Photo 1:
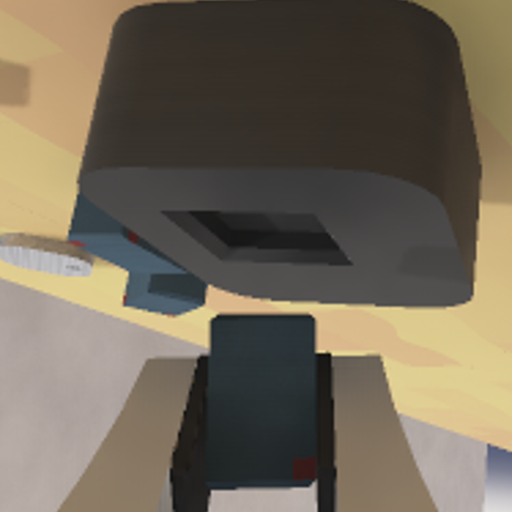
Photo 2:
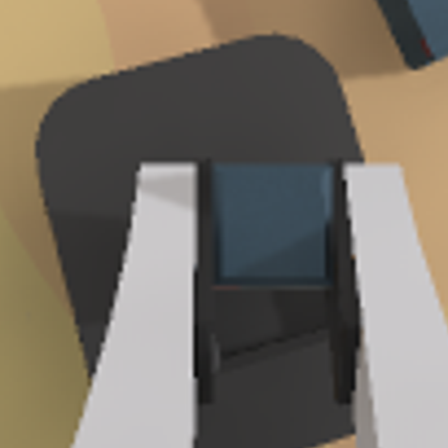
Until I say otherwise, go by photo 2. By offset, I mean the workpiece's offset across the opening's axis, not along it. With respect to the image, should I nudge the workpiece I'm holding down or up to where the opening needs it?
down
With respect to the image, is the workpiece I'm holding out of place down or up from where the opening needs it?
up
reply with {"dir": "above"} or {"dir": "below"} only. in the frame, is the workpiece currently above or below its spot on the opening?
{"dir": "above"}
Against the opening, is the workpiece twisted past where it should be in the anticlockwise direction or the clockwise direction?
clockwise
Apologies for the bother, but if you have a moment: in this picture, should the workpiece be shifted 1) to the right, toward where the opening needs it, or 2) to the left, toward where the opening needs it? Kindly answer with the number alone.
1
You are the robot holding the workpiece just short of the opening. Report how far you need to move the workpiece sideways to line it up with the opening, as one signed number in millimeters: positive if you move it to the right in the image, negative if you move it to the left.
+1.7 mm
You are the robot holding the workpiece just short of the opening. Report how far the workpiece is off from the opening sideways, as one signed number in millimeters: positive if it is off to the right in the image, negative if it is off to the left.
-1.7 mm
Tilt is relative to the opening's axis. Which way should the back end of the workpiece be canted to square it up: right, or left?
It should be canted right.
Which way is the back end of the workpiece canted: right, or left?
It's canted left.
